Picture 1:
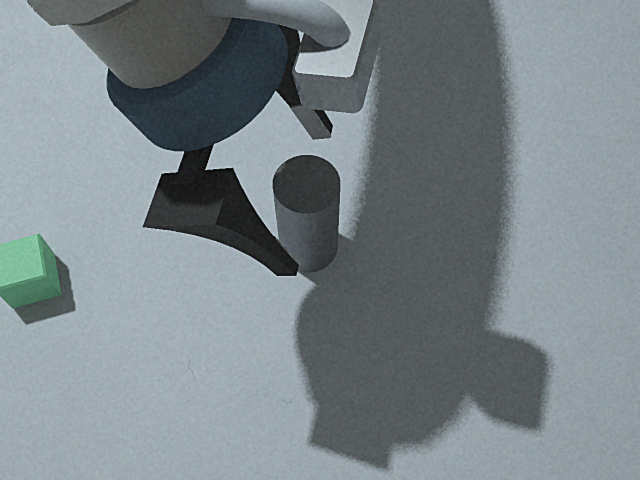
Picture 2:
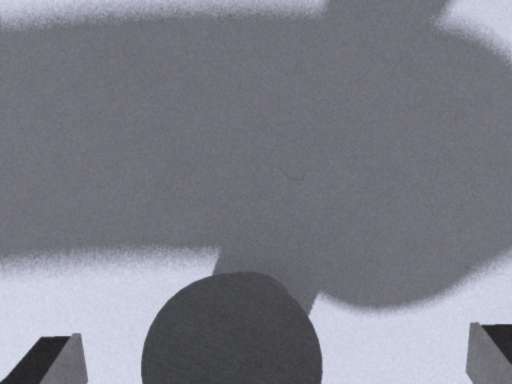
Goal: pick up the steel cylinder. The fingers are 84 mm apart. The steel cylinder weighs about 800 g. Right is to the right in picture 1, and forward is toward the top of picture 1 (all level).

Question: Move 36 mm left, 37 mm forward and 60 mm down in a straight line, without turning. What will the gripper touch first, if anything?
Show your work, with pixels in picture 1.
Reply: Path of the gripper's tip: (307, 198) to (256, 195)
Height above the table: 82 mm to 22 mm
Nothing is in the way.
Answer: Nothing
